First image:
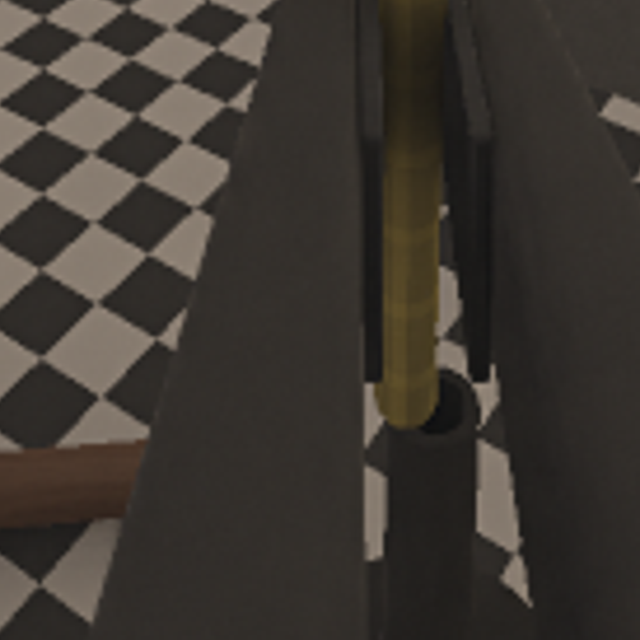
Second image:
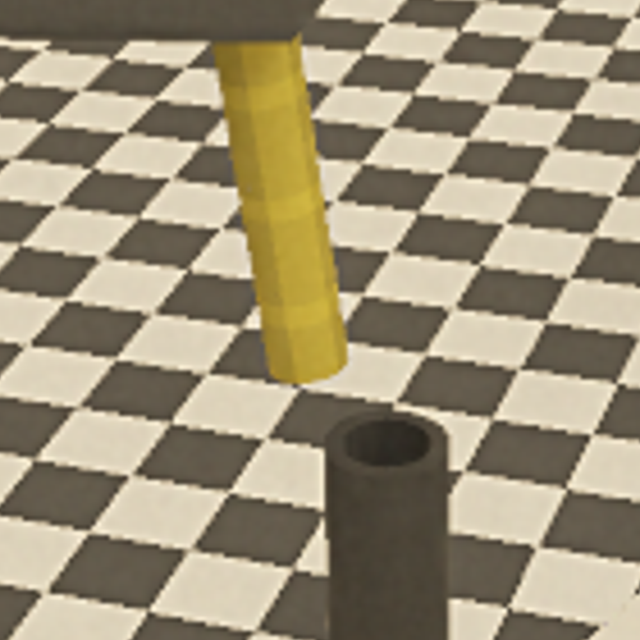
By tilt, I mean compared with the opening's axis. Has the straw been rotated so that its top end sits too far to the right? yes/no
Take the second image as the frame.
no
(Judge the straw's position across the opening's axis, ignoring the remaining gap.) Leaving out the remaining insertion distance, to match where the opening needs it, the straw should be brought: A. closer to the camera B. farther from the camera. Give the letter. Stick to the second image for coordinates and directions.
A
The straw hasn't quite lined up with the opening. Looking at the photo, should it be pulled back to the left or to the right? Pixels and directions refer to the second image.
It should be pulled back to the right.
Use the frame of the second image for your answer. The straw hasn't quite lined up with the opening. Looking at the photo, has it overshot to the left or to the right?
It has overshot to the left.
